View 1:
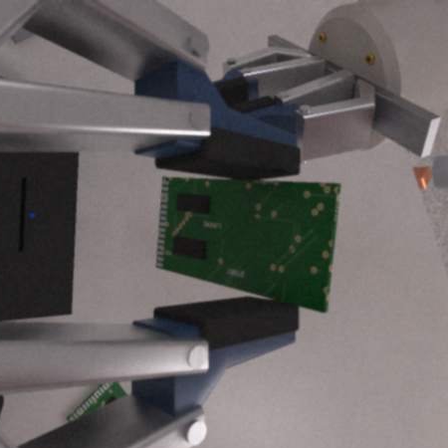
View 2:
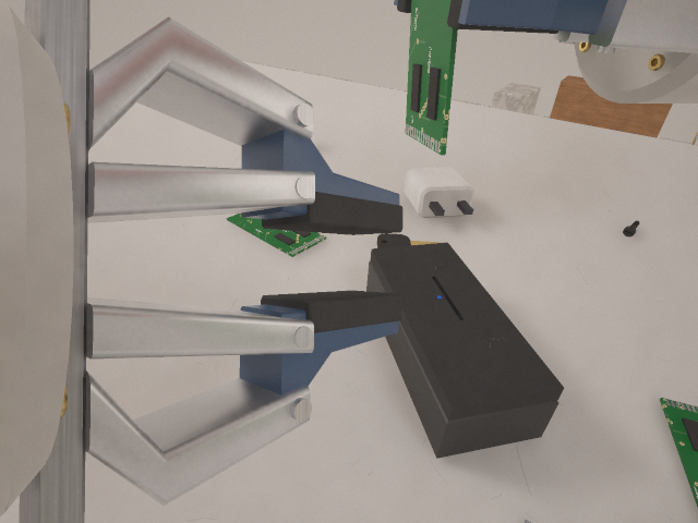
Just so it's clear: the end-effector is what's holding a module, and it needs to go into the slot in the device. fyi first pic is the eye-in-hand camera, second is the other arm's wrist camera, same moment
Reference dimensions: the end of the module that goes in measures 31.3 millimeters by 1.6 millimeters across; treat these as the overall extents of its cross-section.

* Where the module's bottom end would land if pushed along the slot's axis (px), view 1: x=73, y=222
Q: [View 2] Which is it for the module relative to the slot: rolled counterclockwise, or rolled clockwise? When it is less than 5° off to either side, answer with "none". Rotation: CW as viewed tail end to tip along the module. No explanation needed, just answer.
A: none
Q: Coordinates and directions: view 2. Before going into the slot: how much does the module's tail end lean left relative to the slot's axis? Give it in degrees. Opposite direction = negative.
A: 5
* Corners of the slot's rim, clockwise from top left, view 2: x=431, y=276, x=435, y=276, x=464, y=319, x=460, y=320
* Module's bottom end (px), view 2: x=423, y=143
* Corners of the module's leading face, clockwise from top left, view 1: x=162, y=176, x=165, y=177, x=159, y=267, x=155, y=267
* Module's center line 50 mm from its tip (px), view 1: x=273, y=239
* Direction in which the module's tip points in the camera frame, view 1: [-0.73, -0.12, 0.67]
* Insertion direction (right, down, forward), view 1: [-0.71, -0.03, 0.71]
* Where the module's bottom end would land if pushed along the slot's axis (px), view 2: x=399, y=299
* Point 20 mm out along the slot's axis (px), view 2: x=455, y=260
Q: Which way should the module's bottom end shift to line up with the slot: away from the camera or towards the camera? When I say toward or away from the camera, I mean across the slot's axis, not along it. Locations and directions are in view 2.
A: Away
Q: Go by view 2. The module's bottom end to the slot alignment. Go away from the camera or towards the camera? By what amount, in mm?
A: Away, 8.8 mm
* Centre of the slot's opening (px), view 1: x=22, y=214
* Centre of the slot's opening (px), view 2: x=446, y=296
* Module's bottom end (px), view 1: x=160, y=222
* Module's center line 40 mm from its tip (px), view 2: x=432, y=11
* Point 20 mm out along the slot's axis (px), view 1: x=40, y=214
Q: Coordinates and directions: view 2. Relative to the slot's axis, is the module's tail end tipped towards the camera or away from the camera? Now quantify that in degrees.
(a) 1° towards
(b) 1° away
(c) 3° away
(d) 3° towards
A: c
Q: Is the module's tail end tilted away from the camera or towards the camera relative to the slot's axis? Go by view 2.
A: Away
